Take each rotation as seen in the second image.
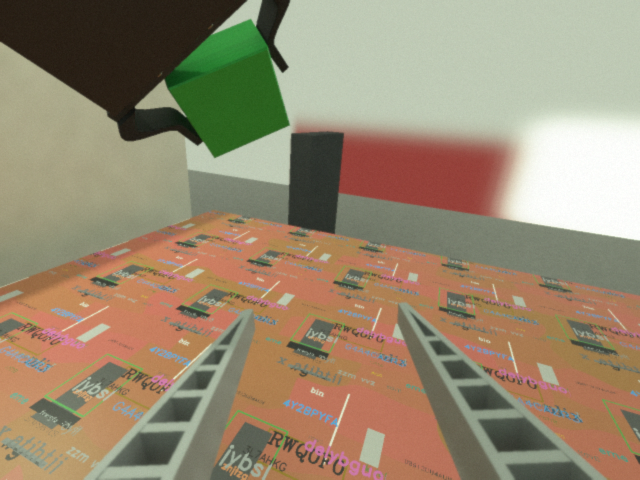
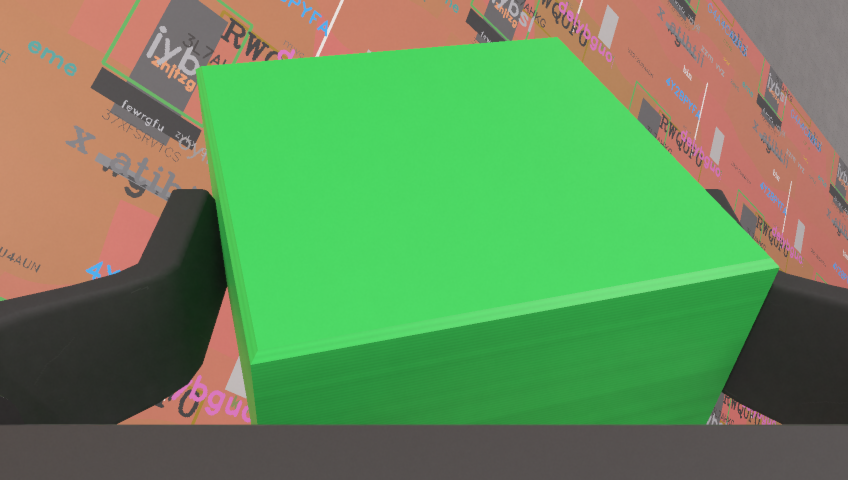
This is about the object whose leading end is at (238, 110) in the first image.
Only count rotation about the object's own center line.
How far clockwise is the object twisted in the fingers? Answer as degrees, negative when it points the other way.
-17

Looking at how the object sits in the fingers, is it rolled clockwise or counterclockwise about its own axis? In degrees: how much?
17 deg counterclockwise
